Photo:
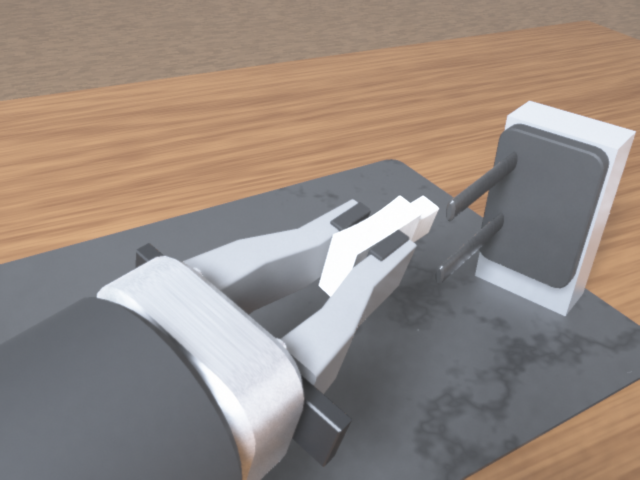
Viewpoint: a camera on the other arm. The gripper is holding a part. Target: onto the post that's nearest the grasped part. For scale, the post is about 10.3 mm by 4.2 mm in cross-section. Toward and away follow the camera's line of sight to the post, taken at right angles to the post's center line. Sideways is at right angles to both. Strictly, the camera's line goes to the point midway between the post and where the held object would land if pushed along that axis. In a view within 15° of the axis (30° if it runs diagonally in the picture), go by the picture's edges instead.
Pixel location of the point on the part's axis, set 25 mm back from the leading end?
[386, 239]
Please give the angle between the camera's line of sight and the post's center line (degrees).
39°
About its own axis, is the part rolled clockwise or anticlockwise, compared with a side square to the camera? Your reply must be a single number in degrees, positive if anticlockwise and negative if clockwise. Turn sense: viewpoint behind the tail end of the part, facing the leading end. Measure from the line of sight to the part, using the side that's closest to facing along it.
26
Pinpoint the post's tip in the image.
[449, 211]
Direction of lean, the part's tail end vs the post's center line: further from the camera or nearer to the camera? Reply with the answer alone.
Further
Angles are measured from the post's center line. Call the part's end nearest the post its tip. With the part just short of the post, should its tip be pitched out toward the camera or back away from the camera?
Back away from the camera
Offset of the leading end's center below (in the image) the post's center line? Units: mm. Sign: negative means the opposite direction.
-5
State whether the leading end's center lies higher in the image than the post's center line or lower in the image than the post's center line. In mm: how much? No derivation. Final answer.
Higher, 5 mm
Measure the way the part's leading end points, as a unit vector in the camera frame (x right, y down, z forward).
[0.71, -0.41, 0.58]
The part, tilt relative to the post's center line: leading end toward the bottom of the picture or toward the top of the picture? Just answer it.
Down
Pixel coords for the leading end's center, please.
[425, 214]
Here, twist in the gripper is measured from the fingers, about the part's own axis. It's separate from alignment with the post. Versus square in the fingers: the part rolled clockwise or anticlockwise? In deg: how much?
0°
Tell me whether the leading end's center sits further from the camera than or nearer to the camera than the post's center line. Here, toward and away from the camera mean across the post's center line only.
Further
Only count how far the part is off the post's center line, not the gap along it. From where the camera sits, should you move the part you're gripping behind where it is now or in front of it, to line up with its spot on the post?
In front
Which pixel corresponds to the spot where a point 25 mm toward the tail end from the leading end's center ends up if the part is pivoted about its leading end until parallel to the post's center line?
[392, 240]
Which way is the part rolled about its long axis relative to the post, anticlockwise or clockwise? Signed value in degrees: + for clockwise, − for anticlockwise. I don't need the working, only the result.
14
